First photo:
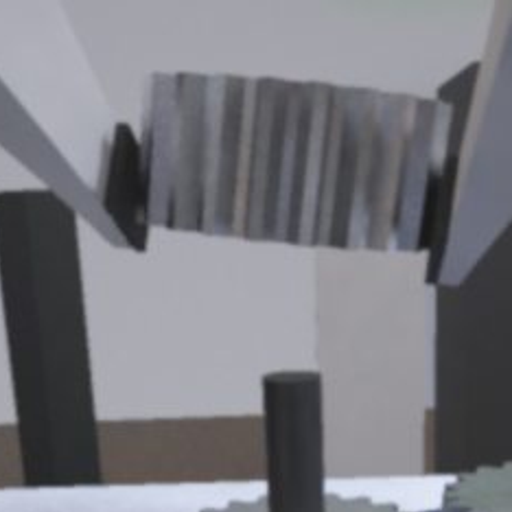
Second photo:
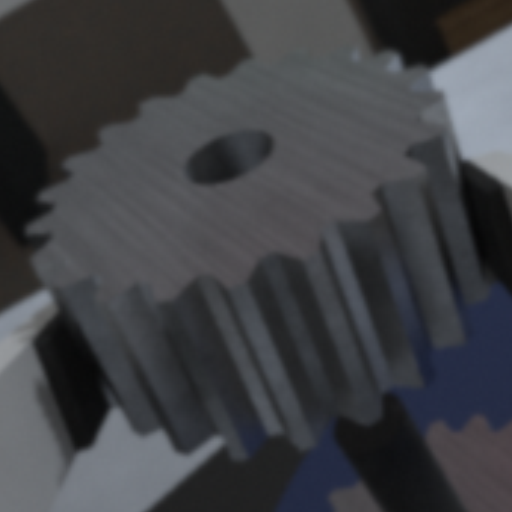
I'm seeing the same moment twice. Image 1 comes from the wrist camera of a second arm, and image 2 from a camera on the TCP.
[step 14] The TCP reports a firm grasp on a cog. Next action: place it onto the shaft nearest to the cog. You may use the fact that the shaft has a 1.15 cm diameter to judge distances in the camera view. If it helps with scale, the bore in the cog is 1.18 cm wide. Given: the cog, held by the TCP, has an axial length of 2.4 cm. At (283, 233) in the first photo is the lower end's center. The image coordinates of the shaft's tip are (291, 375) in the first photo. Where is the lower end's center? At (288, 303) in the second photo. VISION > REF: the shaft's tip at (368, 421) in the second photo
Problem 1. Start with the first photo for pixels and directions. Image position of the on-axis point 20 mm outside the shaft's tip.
(287, 268)

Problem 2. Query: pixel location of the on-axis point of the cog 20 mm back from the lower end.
(295, 115)

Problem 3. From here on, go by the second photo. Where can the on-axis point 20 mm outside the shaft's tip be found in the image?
(310, 328)

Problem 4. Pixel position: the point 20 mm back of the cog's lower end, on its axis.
(239, 182)

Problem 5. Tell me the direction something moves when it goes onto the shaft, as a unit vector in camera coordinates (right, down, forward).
[0.47, 0.74, 0.48]

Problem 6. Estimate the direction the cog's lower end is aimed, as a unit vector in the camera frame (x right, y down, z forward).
[0.33, 0.80, 0.50]

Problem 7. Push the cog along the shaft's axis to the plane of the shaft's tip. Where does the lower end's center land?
(368, 429)

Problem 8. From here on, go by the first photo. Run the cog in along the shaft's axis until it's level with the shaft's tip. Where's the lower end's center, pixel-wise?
(288, 377)

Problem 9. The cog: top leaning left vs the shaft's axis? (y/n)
No

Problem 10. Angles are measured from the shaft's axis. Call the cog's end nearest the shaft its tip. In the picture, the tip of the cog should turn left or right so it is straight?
right

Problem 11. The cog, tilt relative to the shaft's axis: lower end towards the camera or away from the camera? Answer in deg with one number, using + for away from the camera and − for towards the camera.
1
